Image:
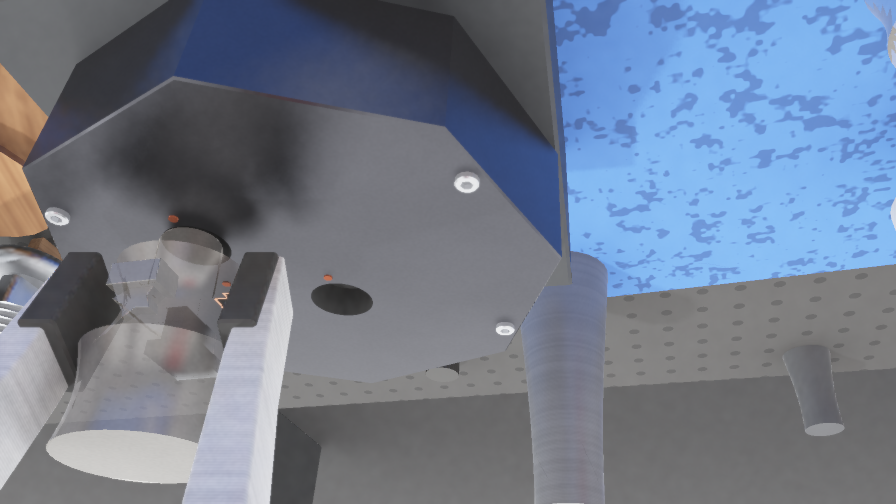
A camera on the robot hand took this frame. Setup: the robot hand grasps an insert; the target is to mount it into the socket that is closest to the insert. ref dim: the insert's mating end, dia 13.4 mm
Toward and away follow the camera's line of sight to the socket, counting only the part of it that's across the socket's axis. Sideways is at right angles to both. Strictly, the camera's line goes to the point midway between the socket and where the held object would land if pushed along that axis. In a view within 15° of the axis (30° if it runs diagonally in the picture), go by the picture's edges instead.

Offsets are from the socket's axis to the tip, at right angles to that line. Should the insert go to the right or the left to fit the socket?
It should go to the right.
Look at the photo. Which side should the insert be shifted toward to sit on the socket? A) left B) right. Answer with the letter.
B
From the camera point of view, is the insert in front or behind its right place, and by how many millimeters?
In front, 3.5 mm
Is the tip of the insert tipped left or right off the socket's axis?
Left
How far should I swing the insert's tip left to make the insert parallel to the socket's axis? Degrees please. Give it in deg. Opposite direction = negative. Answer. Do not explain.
-3
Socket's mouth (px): (196, 246)
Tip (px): (192, 244)
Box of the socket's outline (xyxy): [161, 226, 231, 265]
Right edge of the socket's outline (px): (230, 256)
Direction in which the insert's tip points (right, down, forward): [0.00, -0.84, 0.55]
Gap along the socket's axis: 1.9 mm
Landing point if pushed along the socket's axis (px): (194, 237)
